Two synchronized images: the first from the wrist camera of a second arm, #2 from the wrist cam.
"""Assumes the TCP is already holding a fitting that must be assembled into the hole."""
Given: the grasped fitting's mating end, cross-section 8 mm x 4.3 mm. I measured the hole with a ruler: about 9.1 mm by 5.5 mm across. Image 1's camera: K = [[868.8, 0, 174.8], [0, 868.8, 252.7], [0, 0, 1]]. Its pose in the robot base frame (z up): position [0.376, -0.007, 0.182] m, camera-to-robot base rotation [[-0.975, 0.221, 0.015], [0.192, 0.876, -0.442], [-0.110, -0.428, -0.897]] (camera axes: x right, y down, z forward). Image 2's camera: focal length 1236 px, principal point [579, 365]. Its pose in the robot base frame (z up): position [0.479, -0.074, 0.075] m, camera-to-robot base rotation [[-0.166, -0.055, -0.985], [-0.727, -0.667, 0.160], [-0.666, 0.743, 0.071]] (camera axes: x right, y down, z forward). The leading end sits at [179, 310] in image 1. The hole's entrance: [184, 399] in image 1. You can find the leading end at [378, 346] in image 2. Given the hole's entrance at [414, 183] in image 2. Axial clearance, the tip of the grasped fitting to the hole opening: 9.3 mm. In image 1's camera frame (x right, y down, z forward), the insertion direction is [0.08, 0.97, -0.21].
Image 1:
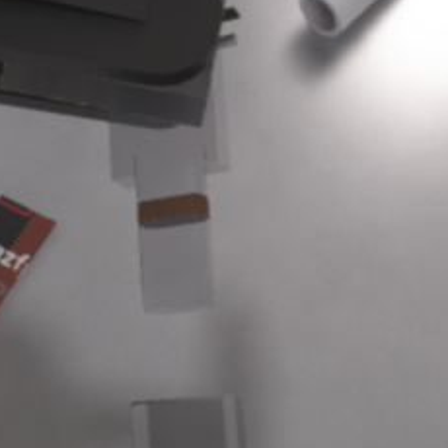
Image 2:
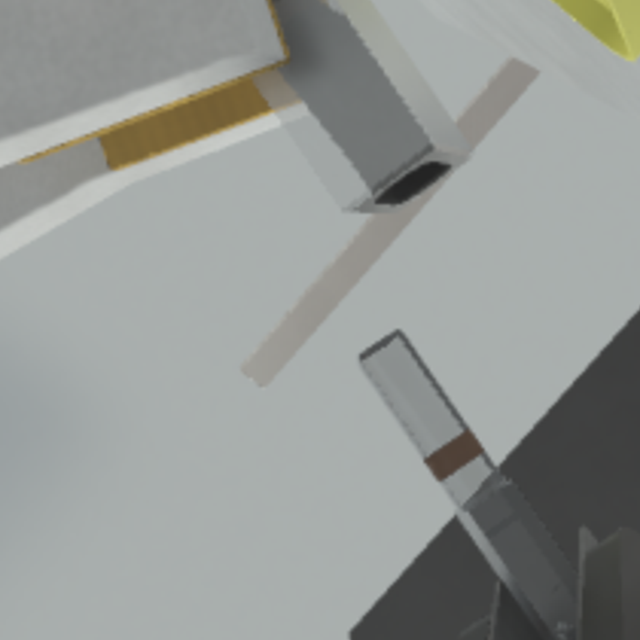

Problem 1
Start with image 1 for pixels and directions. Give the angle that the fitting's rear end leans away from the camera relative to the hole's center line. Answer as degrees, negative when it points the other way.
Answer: 0

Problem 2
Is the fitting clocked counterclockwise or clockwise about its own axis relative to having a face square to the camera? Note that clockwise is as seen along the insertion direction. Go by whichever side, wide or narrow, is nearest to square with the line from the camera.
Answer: Clockwise

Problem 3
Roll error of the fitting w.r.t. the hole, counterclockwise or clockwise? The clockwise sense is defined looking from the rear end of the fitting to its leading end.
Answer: Clockwise

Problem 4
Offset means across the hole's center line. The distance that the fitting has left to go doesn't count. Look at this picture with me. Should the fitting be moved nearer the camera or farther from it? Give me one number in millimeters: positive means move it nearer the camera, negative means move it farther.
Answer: -10.5 mm

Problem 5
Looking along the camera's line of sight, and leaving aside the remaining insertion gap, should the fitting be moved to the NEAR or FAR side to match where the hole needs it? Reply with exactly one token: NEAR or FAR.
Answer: FAR

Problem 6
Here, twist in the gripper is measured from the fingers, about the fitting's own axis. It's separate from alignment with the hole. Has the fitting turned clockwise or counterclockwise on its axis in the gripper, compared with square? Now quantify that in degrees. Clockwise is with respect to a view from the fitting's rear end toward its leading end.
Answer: 24 degrees clockwise
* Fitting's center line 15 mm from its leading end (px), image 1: [171, 180]
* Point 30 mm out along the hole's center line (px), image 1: [165, 162]
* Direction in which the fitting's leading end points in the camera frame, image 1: [0.06, 0.98, -0.21]
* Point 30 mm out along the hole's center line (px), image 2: [616, 480]
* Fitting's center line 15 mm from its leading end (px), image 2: [478, 491]
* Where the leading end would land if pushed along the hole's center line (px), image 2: [316, 255]
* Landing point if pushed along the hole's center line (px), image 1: [186, 395]
